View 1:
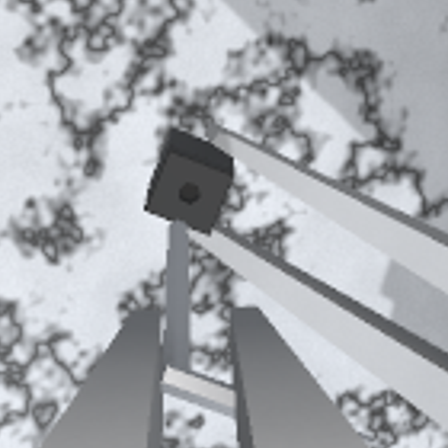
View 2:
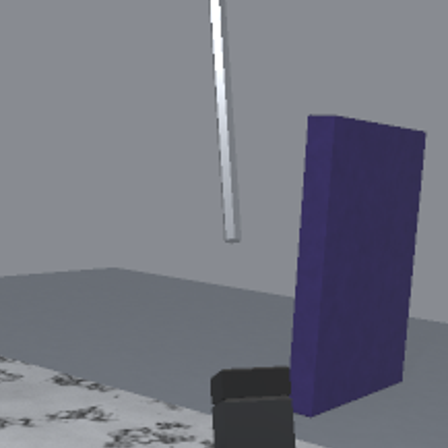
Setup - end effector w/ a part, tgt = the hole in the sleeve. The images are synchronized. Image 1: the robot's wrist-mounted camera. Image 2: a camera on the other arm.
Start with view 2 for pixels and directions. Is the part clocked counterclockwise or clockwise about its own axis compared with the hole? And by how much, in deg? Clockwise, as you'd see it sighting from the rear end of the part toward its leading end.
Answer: Can't tell exactly from this view: somewhere between 12 degrees clockwise and 28 degrees counterclockwise. I'd look again from closer, or from another side.
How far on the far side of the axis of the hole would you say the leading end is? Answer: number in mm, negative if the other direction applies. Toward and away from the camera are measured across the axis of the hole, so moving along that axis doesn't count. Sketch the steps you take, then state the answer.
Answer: View 2: leading end at [233, 241], hole at [248, 371]
View 1: leading end at [178, 229], hole at [189, 193]
Let g be the gap along the axis, d the offset away from view 2's camera, and s the offset to the right in view 2
s ≈ -1.1 mm
In view 2 it looks 24.3 mm out along the axis: 0.99 g - 0.1 d = 24.3
In view 1 it looks -1.5 mm across the axis (right is positive): -0.86 d + 0.51 s = -1.5
Solving: g = 24.7 mm, d = 1.1 mm
Answer: 1.1
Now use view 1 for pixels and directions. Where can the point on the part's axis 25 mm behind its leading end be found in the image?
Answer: [177, 275]
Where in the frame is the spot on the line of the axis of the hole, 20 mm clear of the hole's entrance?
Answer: [187, 220]
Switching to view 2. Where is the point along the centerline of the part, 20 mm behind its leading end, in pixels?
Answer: [226, 138]
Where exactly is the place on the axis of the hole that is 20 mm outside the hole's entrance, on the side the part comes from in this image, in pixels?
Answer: [240, 263]
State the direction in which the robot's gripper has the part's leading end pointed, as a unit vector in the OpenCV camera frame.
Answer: [0.07, 0.99, -0.15]
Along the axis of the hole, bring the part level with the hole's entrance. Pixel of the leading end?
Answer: [242, 372]
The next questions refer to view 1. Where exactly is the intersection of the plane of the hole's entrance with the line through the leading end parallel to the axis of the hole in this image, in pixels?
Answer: [180, 195]
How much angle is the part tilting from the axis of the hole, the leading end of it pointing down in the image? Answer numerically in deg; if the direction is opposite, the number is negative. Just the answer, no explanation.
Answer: 0
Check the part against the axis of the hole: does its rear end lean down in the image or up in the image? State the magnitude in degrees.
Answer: 0 degrees
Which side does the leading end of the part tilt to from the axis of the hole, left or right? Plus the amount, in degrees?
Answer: left, 1 degree
